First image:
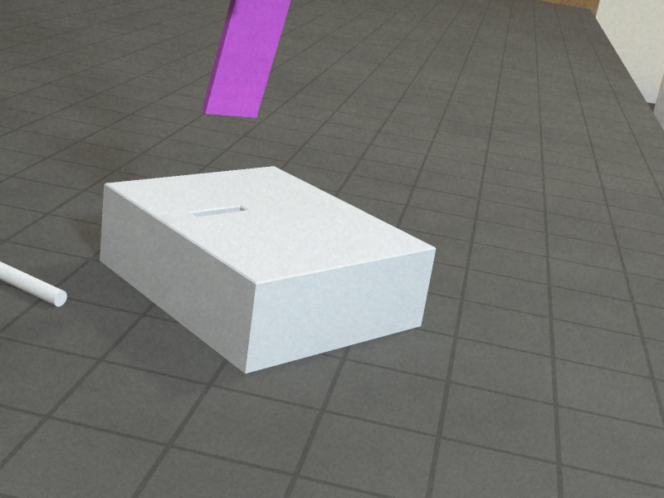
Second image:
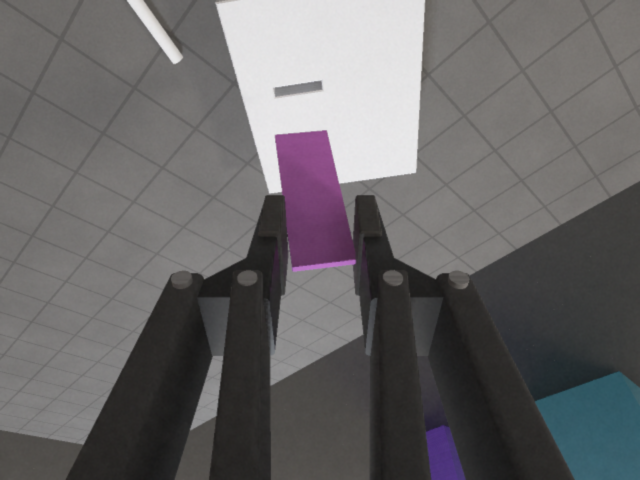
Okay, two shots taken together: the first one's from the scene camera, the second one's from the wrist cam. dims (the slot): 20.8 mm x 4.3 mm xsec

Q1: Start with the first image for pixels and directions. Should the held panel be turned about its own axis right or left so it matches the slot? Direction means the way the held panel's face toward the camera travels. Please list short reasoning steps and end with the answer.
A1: Across its tip, its midline runs from [203, 112] to [254, 116]
Matched to the slot, that would run from [205, 113] to [252, 114]
So it's rolled about 7° left
Final answer: Right
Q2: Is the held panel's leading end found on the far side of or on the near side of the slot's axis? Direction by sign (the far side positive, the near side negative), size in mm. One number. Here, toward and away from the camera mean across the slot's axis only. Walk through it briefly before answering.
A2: The first image: tip at [229, 114], slot at [219, 210]
The second image: tip at [300, 134], slot at [298, 89]
Let g be the gap along the axis, d the offset away from the first image's camera, and s the offset to the right in the first image
s ≈ -0.1 mm
In the first image it looks 32.3 mm out along the axis: 0.94 g + 0.34 d = 32.3
In the second image it looks 15.8 mm out along the axis: 0.46 g - 0.77 d + 0.45 s = 15.8
Solving: g = 34.4 mm, d = 0.0 mm
Final answer: 0.0
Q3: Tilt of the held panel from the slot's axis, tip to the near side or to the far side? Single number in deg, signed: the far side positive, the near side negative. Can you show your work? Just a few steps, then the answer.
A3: If it were straight, the held panel would be seen about 76° from end-on
It's seen about 70° from end-on
Its back end leans 76 - 70 = 6° to the near side, so its tip points to the far side
Final answer: 6
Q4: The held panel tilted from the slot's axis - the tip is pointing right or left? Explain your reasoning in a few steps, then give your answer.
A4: Tip at [229, 114]
30 mm back along its center line: [253, 28]
If it were straight, that would be at [238, 23]
The difference has a component of 14.9 px right
At about 3.15 px/mm, that's 14.9 / 3.15 = 4.7 mm
Its back end leans asin(4.7 / 30) = 9° that way, so its tip points left
Final answer: Left
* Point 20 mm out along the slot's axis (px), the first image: [225, 155]
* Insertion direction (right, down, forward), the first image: [-0.14, 0.92, 0.36]
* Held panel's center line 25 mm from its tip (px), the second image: [310, 186]
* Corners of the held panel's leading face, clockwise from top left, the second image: [274, 134], [327, 129], [326, 135], [274, 140]
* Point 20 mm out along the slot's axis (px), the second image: [299, 114]
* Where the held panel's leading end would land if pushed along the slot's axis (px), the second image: [297, 89]
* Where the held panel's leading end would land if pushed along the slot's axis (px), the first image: [219, 210]
